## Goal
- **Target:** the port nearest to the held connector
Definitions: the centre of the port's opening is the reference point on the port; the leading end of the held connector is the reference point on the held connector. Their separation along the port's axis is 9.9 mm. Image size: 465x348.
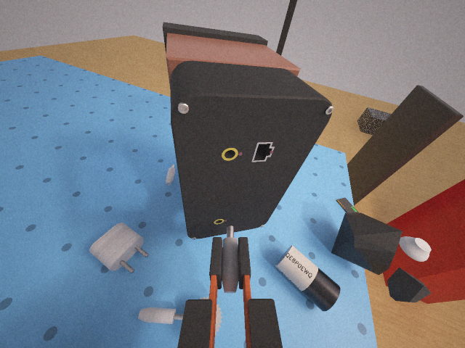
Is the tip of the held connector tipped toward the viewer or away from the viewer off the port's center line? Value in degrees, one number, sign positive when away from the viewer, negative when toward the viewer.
2
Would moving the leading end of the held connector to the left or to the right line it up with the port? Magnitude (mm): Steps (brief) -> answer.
Tip at x=230, y=226, port at x=218, y=221
Gap along the axis ≈ 9.9 mm
Pushed straight in, it lands at x=227, y=215
Its miss has a component of 9.8 px to the right
Scale that way ≈ 1.18 px/mm
Offset = 9.8 / 1.18 = 8.3 mm
Answer: left, 8.3 mm
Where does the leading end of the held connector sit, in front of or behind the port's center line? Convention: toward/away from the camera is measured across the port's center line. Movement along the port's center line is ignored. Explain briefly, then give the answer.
Tip at x=230, y=226, port at x=218, y=221
Gap along the axis ≈ 9.9 mm
Pushed straight in, it lands at x=227, y=215
Its miss has a component of 4.0 px toward the viewer
Scale that way ≈ 0.53 px/mm
Offset = 4.0 / 0.53 = 7.5 mm
Answer: in front
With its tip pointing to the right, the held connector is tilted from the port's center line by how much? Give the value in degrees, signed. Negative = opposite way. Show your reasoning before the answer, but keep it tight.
Tip at x=230, y=226
30 mm back along its center line: x=230, y=268
If it were straight, that would be at x=240, y=267
The difference has a component of 10.3 px to the left
At about 1.48 px/mm, that's 10.3 / 1.48 = 7.0 mm
Its rear end leans asin(7.0 / 30) = 13° that way, so its tip points to the right
Answer: 13
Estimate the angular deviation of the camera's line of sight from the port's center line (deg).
65°
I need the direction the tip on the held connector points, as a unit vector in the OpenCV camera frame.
[-0.01, -0.74, 0.67]
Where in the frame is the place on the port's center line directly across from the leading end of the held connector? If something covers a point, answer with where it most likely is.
x=221, y=232
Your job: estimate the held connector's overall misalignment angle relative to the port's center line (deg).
14°
